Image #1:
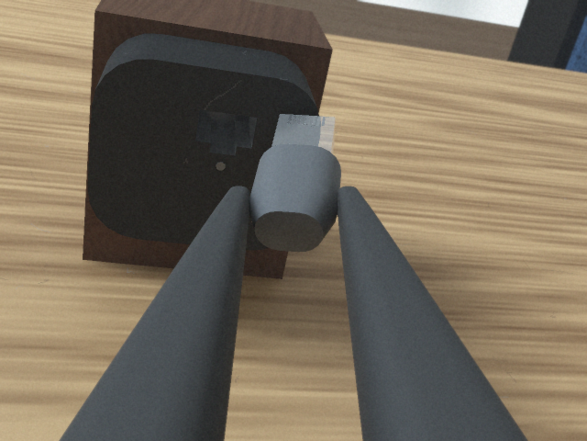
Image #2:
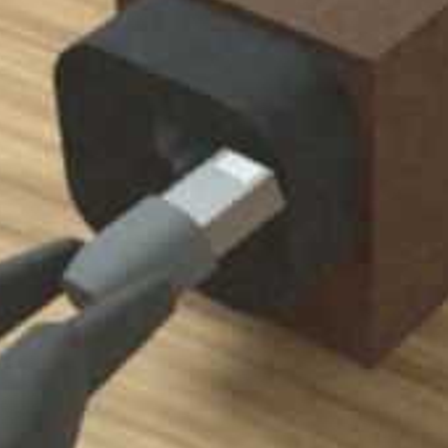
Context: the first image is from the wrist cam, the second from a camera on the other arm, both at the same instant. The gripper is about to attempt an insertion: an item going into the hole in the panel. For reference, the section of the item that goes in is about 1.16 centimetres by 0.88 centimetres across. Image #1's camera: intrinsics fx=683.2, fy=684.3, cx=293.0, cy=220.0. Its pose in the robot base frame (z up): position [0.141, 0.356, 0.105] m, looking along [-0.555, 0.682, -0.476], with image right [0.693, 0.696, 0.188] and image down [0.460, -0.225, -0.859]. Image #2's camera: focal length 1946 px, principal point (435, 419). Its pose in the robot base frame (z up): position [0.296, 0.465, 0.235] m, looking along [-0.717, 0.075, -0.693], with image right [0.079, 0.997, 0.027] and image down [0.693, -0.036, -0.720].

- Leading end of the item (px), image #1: (307, 128)
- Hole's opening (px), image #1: (226, 129)
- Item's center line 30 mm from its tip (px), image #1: (291, 217)
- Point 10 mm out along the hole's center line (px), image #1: (227, 148)
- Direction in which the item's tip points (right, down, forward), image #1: [0.11, -0.63, 0.77]
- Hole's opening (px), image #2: (184, 149)
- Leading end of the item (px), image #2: (256, 176)
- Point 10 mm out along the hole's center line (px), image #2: (144, 180)
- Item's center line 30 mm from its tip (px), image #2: (107, 289)
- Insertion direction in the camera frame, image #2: [0.56, -0.56, 0.61]
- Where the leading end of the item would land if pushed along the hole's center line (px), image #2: (267, 167)
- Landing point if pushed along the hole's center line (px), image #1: (305, 123)
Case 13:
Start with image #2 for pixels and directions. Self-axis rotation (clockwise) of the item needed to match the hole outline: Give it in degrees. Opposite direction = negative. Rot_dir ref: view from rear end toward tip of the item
10.8
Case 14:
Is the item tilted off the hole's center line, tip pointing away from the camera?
No
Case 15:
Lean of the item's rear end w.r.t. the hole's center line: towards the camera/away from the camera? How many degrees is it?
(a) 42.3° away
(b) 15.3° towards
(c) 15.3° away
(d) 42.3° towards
c
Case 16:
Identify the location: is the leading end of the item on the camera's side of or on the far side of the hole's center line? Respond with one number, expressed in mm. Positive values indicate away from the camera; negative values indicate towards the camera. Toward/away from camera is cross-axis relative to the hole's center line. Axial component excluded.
-13.9
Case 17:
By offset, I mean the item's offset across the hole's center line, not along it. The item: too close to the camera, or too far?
Too close
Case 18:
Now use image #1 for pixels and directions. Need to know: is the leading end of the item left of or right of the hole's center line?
Right
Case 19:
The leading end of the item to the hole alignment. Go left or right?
Left
